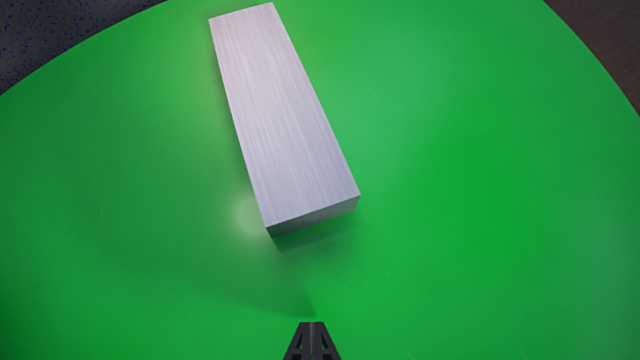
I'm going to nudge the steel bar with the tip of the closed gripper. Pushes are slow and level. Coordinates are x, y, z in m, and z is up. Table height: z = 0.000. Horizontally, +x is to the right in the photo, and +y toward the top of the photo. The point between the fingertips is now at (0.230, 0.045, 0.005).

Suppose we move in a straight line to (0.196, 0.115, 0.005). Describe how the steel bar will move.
It slides, and turns clockwise by about 10° (seen from above).

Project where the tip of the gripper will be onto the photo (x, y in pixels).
(245, 180)
